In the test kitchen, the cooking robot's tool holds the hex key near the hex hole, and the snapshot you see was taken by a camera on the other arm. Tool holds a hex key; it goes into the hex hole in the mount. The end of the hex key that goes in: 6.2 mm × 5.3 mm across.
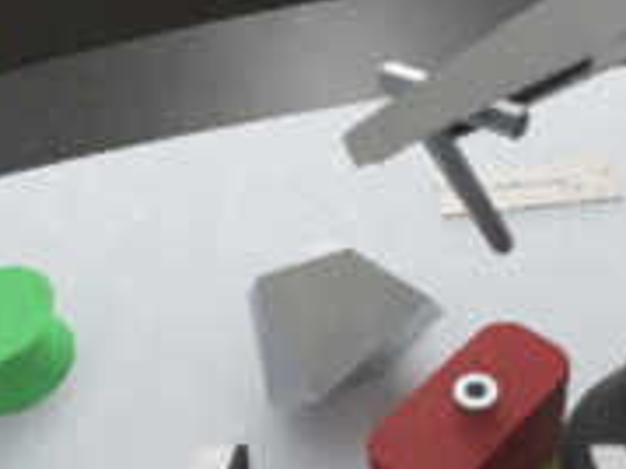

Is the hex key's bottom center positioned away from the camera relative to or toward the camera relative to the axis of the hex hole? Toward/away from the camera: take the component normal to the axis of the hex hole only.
Away

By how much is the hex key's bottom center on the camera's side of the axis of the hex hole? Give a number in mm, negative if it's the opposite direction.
-11.8

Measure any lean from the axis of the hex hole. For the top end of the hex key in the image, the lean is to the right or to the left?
left

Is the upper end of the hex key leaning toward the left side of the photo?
Yes

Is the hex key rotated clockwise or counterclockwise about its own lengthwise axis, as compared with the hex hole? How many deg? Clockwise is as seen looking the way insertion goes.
Unclear from this view: somewhere between 10° clockwise and 37° counterclockwise. I'd look again from closer, or from another side.

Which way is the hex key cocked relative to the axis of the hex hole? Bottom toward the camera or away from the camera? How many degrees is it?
23° away

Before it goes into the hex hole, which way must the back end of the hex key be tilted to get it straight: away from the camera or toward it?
The back end must be tilted 23° away from the camera.
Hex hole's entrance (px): (475, 390)
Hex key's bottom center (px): (503, 245)
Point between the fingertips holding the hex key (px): (406, 137)
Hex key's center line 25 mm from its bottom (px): (475, 200)
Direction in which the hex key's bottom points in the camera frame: [0.33, 0.25, 0.91]
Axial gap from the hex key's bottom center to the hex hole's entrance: 42.0 mm
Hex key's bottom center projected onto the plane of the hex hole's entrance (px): (500, 357)
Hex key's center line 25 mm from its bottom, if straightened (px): (505, 165)
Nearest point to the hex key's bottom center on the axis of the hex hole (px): (476, 278)
